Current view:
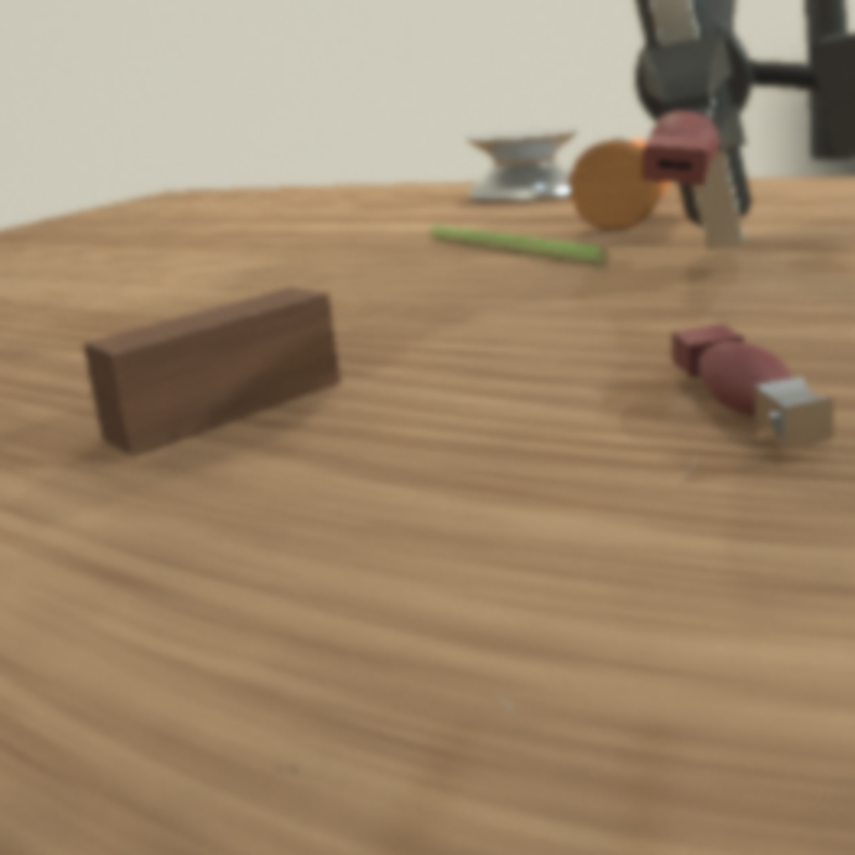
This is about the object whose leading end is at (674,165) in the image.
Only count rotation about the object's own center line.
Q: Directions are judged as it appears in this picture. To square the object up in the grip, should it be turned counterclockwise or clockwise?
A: counterclockwise
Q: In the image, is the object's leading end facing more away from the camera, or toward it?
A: toward
